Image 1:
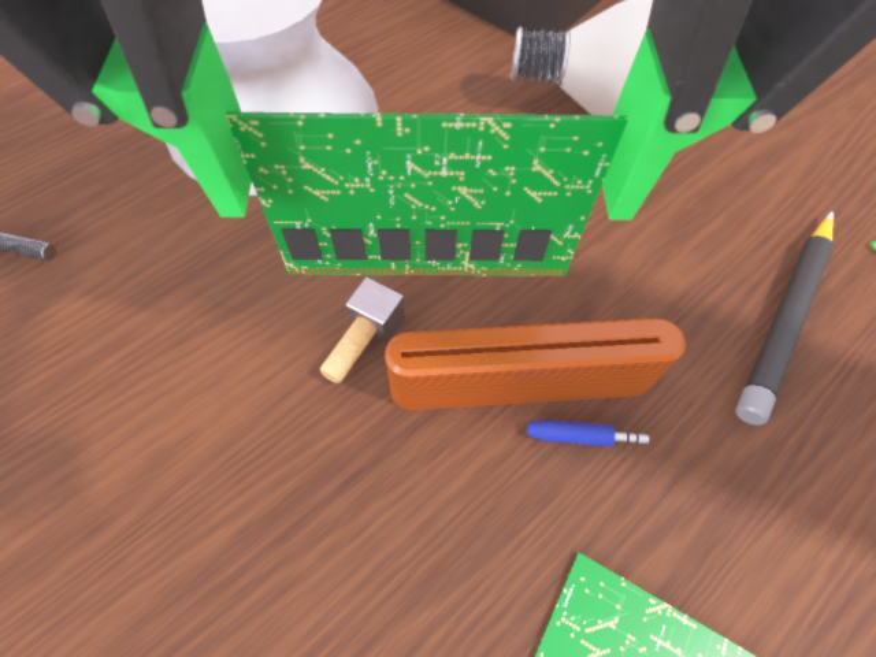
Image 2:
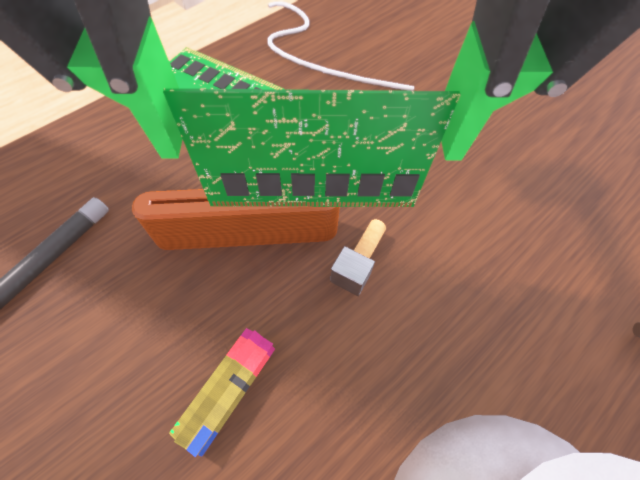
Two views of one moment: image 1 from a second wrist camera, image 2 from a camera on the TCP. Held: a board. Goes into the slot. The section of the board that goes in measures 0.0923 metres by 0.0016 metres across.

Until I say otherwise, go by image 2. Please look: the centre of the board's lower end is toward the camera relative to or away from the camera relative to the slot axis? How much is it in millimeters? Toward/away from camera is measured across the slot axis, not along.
Toward, 24 mm

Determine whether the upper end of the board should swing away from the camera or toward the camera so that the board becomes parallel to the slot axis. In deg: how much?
0 degrees

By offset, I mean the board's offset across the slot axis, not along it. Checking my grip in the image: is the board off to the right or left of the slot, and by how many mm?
Right, 33 mm

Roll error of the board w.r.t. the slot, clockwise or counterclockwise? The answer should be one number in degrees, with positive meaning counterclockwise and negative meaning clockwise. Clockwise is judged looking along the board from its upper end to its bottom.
-4
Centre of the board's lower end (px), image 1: (427, 273)
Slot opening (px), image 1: (532, 346)
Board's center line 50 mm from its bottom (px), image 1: (428, 162)
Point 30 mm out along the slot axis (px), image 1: (549, 302)
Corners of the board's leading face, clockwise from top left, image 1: (296, 271), (557, 272), (558, 276), (296, 275)
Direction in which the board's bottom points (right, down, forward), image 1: [-0.02, 0.47, 0.88]
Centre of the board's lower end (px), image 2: (312, 205)
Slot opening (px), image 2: (241, 197)
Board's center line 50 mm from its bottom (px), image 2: (312, 125)
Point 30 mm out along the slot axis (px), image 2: (230, 159)
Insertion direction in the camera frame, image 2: [-0.02, 0.47, 0.88]
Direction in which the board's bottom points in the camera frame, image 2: [-0.02, 0.47, 0.88]
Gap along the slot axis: 20 mm
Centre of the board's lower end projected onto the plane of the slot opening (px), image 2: (312, 227)
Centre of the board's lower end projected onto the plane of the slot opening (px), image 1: (427, 303)

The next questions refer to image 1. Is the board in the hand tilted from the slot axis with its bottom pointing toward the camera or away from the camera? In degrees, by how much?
0 degrees
